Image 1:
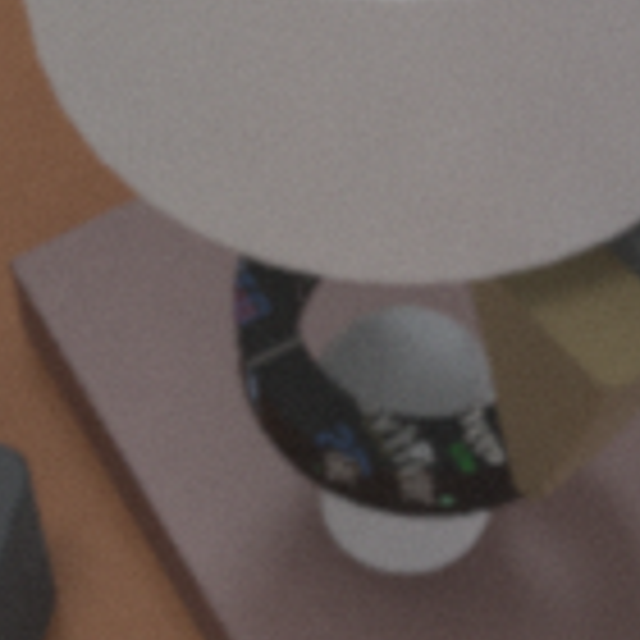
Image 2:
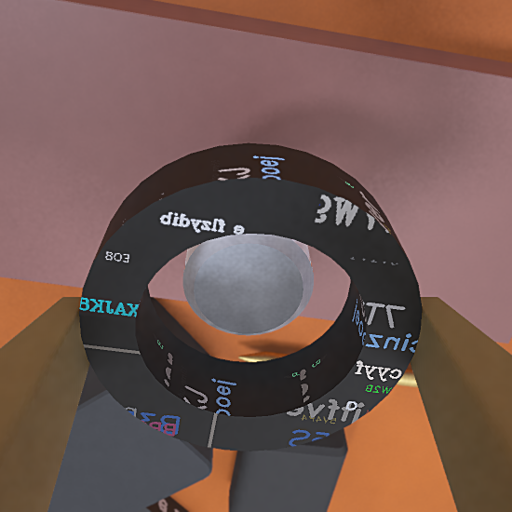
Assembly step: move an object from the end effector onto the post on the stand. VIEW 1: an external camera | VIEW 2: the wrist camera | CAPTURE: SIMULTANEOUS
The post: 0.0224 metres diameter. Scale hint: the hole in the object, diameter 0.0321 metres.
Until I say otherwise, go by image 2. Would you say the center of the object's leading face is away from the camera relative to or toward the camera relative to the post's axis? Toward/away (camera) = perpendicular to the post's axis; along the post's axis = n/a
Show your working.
Image 2: leading end at (249, 284), post at (248, 290)
Image 1: leading end at (426, 345), post at (402, 378)
Let g be the gap along the axis, d the offset away from image 2's camera, and s the offset to the right in image 2
s ≈ 0.1 mm
In image 2 it looks -1.0 mm out along the axis: 0.57 g + 0.82 d = -1.0
In image 1 it looks 4.0 mm out along the axis: 0.46 g - 0.57 d - 0.67 s = 4.0
Solving: g = 3.9 mm, d = -4.0 mm
=> toward

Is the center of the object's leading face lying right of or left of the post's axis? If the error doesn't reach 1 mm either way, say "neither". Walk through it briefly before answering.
Leading end at (249, 284), post at (248, 290)
Gap along the axis ≈ 3.9 mm
Pushed straight on, it lands at (248, 271)
Its miss has a component of 0.7 px right
Scale that way ≈ 6.01 px/mm
Offset = 0.7 / 6.01 = 0.1 mm
=> neither

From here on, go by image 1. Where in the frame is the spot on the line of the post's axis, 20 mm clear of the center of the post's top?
(401, 299)

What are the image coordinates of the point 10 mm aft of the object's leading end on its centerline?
(427, 306)

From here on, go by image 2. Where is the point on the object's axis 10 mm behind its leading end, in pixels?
(250, 323)

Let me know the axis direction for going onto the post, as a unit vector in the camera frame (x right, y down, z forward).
[0.00, -0.48, 0.87]

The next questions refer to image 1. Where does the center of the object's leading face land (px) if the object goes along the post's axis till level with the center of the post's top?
(427, 360)
